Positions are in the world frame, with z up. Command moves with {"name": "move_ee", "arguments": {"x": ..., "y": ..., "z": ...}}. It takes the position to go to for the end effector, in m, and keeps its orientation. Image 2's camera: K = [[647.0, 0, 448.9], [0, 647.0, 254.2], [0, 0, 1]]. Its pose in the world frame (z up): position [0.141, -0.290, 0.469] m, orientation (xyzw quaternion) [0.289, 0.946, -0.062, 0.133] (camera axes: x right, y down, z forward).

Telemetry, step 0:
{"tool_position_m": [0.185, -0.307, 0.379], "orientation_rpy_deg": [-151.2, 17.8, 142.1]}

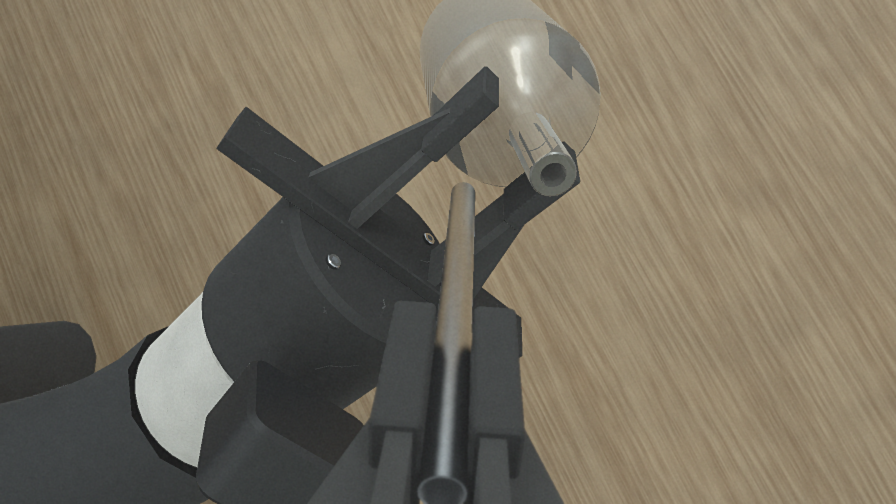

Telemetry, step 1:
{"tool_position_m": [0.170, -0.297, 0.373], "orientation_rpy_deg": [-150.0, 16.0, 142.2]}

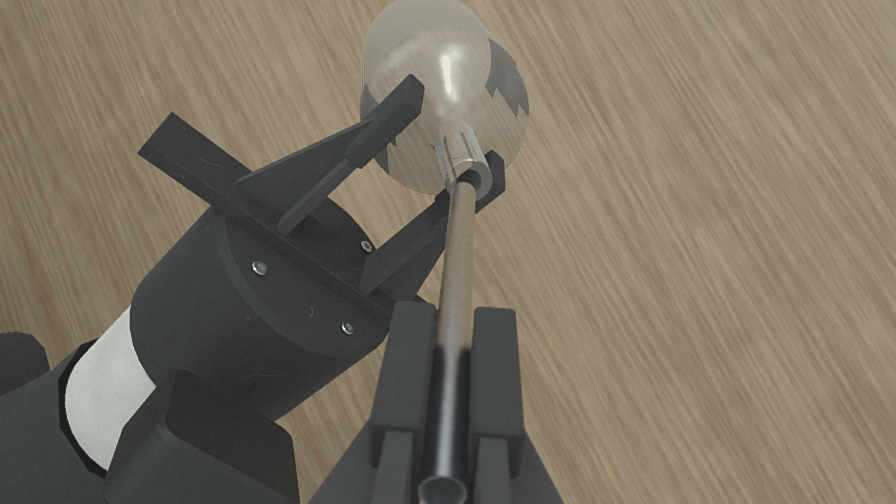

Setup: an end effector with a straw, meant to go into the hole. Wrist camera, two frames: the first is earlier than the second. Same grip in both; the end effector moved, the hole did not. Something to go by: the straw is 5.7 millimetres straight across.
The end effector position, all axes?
[0.170, -0.297, 0.373]

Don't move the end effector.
{"name": "move_ee", "arguments": {"x": 0.170, "y": -0.297, "z": 0.373}}

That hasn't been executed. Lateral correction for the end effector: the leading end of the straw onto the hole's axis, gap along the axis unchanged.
{"name": "move_ee", "arguments": {"x": 0.168, "y": -0.296, "z": 0.372}}
